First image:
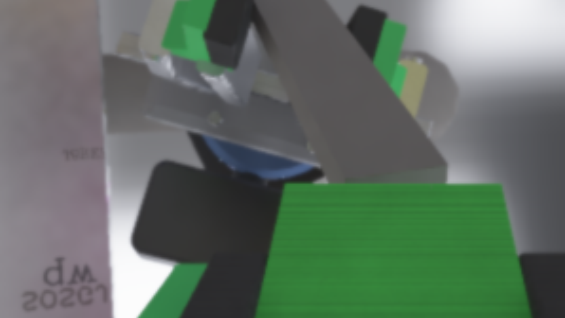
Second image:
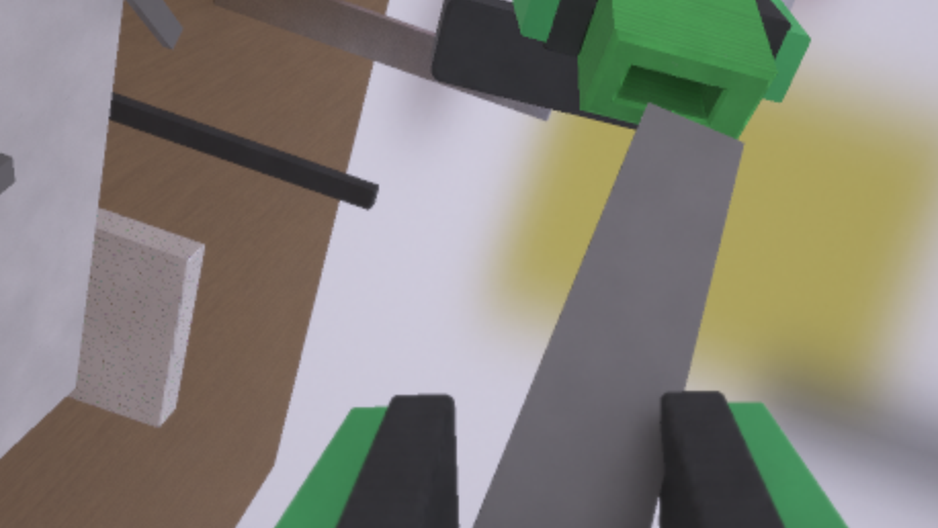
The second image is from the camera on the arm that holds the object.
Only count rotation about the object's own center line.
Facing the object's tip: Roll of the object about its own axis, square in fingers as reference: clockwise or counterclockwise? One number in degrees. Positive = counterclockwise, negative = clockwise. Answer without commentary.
16.9

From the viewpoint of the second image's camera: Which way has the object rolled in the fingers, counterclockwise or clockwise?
clockwise

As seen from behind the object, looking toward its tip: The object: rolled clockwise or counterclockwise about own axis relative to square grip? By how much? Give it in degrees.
clockwise, 16.9°

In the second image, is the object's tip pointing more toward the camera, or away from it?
away
